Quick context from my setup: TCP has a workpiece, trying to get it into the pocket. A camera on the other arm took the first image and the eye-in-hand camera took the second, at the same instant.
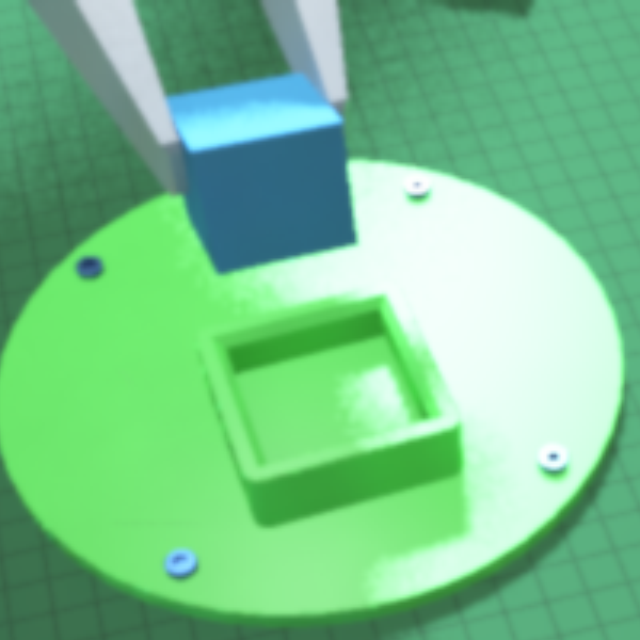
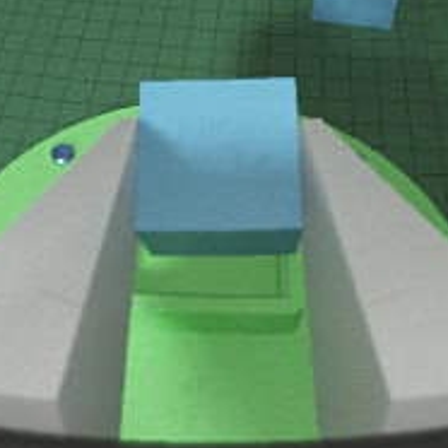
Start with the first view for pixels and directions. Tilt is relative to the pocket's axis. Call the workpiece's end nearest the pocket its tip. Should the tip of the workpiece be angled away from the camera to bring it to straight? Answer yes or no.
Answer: yes
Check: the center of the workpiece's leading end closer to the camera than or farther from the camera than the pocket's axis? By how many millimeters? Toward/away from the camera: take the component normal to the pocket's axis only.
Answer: Farther, 8 mm
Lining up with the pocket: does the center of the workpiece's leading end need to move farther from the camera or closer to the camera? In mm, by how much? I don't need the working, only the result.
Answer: Closer, 8 mm
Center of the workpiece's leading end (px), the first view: (271, 232)
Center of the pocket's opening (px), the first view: (325, 376)
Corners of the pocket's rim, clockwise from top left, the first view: (223, 340), (380, 300), (430, 412), (265, 457)
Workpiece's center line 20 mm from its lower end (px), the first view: (251, 120)
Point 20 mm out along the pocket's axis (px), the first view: (311, 296)
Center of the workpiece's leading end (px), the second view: (223, 189)
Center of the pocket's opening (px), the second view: (205, 223)
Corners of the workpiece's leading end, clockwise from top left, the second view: (156, 126), (289, 123), (296, 254), (152, 256)
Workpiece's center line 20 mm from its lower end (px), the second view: (218, 155)
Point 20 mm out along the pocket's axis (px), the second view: (204, 178)
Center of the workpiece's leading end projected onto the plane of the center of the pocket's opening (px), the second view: (221, 255)
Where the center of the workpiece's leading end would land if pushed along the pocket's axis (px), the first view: (294, 353)
